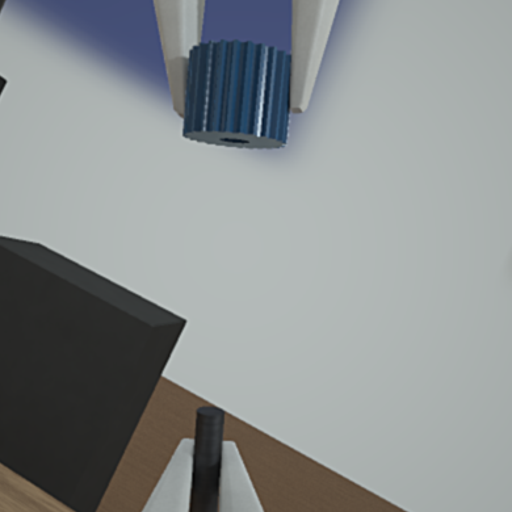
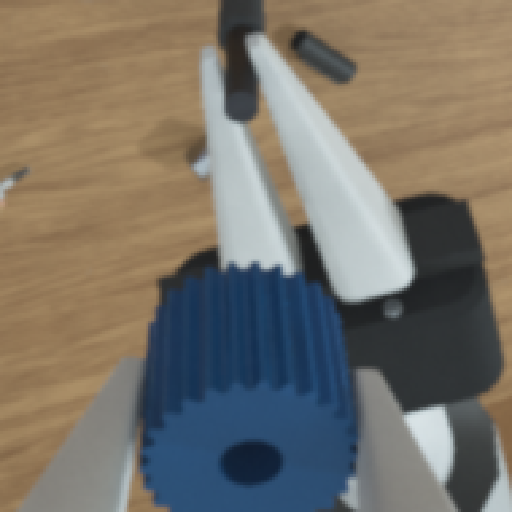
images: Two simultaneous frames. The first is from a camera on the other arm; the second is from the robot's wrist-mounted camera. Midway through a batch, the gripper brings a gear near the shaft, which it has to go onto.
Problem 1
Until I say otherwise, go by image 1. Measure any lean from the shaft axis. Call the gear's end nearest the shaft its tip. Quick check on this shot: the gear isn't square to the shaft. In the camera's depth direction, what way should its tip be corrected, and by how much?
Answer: Toward the camera, 4.3°
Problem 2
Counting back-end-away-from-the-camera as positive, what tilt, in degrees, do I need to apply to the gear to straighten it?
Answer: 4.3 degrees
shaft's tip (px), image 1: (210, 410)
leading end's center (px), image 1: (234, 140)
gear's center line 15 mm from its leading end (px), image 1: (239, 82)
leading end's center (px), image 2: (244, 337)
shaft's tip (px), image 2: (241, 107)
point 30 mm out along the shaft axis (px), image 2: (240, 188)
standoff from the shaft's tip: 70.1 mm
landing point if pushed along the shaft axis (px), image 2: (244, 102)
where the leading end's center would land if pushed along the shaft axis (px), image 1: (214, 409)
